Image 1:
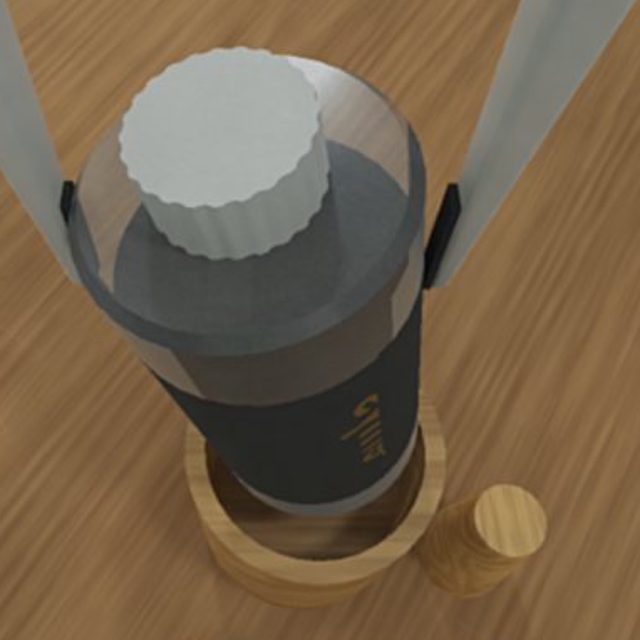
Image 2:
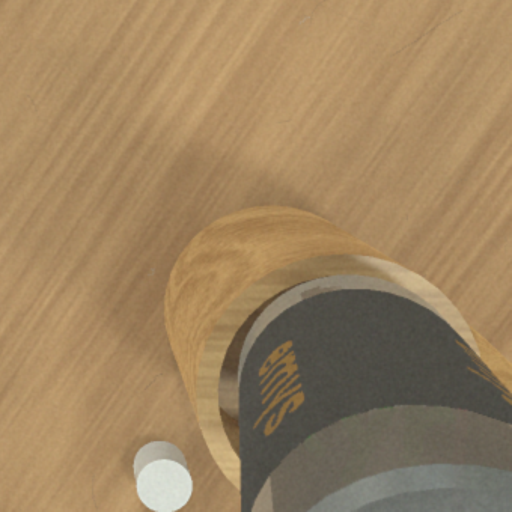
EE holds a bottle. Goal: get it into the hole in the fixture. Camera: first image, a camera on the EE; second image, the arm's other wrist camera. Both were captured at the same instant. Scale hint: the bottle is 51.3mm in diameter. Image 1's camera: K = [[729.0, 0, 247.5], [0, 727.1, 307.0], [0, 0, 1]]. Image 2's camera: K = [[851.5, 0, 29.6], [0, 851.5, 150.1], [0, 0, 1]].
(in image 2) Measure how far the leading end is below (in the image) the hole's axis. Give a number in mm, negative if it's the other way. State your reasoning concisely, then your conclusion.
Leading end at (350, 379), hole at (339, 393)
Gap along the axis ≈ 6.0 mm
Pushed straight in, it lands at (342, 371)
Its miss has a component of 22.6 px up in the image
Scale that way ≈ 4.0 px/mm
Offset = 22.6 / 4.0 = 5.6 mm
Answer: -5.6
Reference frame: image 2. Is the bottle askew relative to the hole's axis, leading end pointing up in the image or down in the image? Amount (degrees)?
0°
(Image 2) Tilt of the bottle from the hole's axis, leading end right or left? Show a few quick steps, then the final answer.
Leading end at (350, 379)
50 mm back along its center line: (387, 476)
If it were straight, that would be at (441, 482)
The difference has a component of 52.1 px left
At about 5.74 px/mm, that's 52.1 / 5.74 = 9.1 mm
Its rear end leans asin(9.1 / 50) = 10° that way, so its leading end points right
Answer: Right
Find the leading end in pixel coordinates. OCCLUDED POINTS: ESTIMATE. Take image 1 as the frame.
(317, 418)
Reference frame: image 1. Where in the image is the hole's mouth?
(314, 446)
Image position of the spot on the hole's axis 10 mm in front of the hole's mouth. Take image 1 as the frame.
(317, 434)
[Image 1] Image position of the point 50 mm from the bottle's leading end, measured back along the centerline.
(290, 339)
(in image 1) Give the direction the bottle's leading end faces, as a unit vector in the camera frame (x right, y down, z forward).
[0.19, 0.45, 0.87]
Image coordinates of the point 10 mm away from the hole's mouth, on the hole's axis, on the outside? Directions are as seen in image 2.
(352, 410)
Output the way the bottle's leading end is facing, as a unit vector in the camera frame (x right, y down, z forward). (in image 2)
[0.23, -0.08, 0.97]
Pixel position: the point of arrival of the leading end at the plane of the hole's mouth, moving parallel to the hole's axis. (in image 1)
(315, 425)
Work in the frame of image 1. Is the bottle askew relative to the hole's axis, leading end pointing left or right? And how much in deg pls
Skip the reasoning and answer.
Right, 10°
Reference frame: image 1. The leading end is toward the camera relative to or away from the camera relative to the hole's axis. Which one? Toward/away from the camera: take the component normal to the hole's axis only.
Away
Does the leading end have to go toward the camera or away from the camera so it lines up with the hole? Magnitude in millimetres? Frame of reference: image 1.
Toward, 5.6 mm
